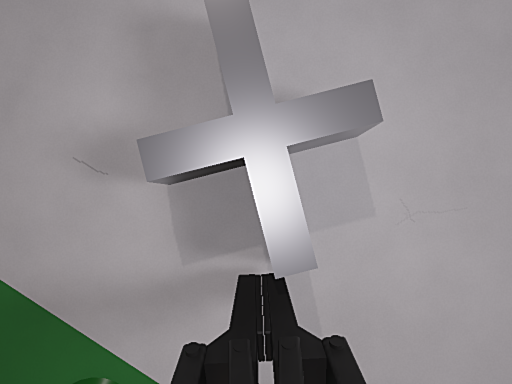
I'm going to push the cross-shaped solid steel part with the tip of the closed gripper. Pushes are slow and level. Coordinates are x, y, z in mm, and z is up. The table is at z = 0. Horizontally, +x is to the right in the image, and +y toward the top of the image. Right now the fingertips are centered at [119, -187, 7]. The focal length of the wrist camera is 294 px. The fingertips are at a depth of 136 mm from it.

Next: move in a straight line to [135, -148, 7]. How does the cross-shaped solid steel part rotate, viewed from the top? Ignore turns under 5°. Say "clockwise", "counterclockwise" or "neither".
counterclockwise

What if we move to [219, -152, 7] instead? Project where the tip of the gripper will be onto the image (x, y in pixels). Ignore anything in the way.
[477, 210]

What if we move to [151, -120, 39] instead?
[352, 123]
